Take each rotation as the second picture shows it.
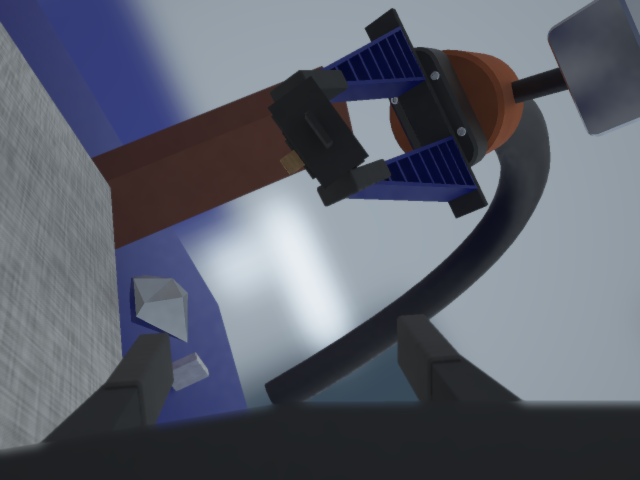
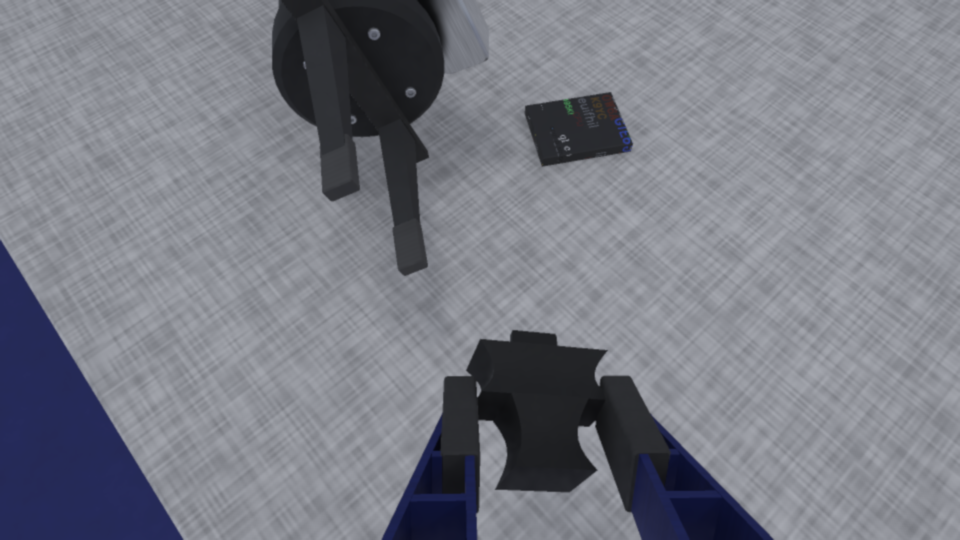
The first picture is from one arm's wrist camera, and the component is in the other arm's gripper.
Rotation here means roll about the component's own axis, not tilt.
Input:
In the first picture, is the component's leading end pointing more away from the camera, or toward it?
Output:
toward
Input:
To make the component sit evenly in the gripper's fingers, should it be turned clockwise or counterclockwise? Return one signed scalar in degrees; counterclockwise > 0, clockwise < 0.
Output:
10
